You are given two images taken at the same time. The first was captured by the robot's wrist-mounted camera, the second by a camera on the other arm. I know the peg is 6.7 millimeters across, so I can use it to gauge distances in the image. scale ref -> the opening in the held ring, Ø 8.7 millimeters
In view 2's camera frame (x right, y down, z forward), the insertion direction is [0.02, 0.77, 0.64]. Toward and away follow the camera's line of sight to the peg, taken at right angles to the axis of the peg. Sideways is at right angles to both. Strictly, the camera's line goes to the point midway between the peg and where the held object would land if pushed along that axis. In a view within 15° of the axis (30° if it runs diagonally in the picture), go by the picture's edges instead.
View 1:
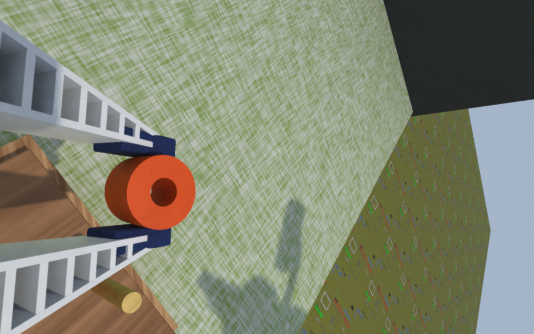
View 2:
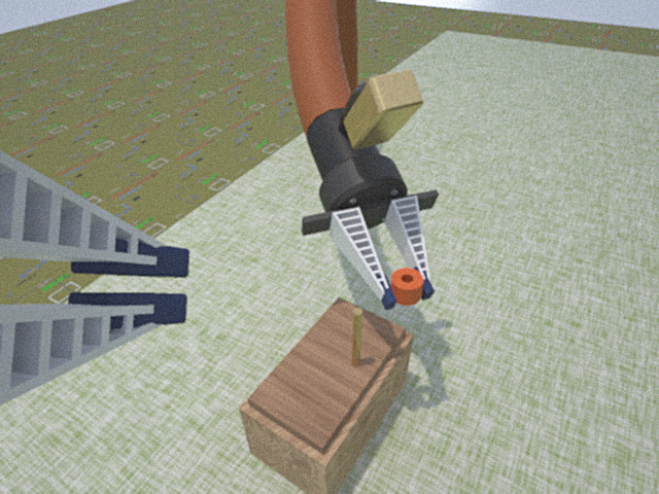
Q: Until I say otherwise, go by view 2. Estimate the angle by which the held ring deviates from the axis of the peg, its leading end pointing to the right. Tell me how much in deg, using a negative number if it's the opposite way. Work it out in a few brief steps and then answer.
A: Leading end at (405, 294)
10 mm back along its center line: (406, 284)
If it were straight, that would be at (407, 284)
The difference has a component of 0.3 px to the left
At about 1.44 px/mm, that's 0.3 / 1.44 = 0.2 mm
Its tail end leans asin(0.2 / 10) = 1° that way, so its leading end points to the right
So: +1
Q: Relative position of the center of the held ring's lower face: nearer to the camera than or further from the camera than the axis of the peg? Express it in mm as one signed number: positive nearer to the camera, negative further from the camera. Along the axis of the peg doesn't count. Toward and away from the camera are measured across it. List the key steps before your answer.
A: View 2: leading end at (405, 294), peg at (357, 311)
View 1: leading end at (139, 190), peg at (132, 302)
Let g be the gap along the axis, d the offset away from view 2's camera, and s the offset to the right in view 2
s ≈ 32.6 mm
In view 2 it looks 13.6 mm out along the axis: 0.67 g + 0.74 d - 0.06 s = 13.6
In view 1 it looks -18.7 mm out along the axis: 0.51 g - 0.85 d - 0.14 s = -18.7
Solving: g = 2.9 mm, d = 18.4 mm
So: -18.4
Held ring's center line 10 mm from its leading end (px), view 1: (153, 191)
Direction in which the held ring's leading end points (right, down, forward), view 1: [-0.73, 0.01, 0.68]
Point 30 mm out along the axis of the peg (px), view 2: (359, 280)
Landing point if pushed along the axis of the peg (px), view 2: (405, 297)
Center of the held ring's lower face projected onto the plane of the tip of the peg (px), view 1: (135, 190)
